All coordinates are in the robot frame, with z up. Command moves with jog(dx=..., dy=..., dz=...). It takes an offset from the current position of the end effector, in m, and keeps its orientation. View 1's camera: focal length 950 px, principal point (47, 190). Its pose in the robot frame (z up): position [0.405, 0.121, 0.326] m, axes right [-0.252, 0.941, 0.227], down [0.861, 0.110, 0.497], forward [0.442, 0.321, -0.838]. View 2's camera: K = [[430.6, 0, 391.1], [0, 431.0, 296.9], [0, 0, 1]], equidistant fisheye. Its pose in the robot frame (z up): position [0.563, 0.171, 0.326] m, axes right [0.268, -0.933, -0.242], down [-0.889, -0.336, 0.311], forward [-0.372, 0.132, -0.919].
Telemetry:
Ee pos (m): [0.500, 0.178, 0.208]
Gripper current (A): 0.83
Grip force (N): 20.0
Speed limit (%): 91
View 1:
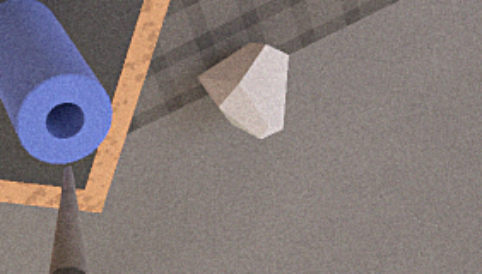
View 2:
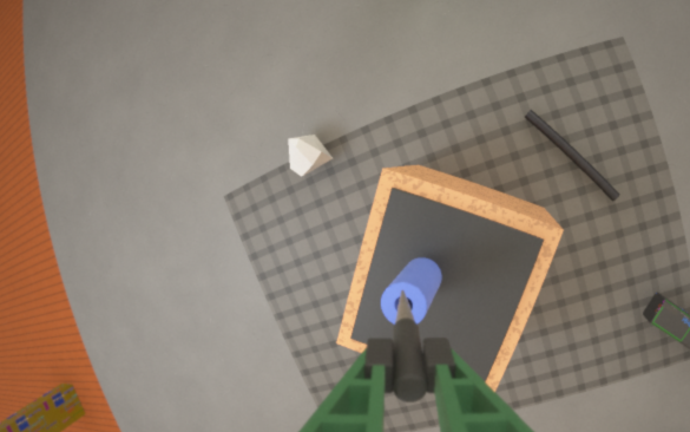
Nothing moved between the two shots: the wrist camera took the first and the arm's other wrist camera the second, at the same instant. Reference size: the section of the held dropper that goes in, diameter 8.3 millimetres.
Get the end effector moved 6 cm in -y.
jog(dx=0.000, dy=-0.060, dz=0.000)
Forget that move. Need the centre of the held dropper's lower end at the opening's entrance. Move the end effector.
jog(dx=-0.009, dy=-0.002, dz=-0.006)
